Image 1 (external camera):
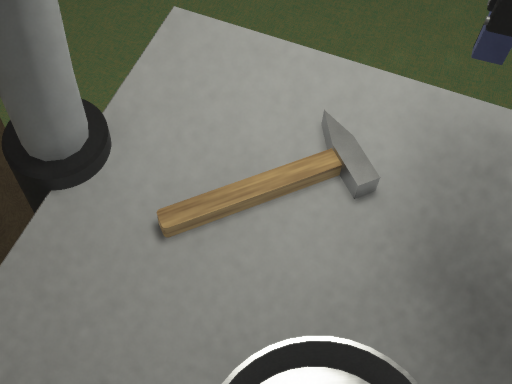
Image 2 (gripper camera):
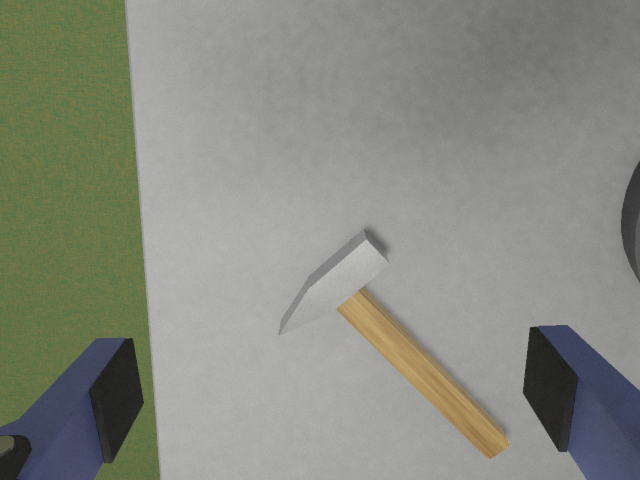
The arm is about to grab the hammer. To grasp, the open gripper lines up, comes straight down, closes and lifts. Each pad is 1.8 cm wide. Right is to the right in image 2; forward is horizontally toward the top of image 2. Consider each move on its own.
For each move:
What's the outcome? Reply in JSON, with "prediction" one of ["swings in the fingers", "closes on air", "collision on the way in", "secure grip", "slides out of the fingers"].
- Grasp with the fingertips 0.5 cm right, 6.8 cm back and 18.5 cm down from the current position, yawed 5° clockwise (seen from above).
{"prediction": "secure grip"}
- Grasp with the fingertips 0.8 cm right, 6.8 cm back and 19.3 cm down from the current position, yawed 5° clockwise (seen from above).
{"prediction": "secure grip"}
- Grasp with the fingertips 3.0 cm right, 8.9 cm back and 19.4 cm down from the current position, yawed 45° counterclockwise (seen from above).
{"prediction": "secure grip"}
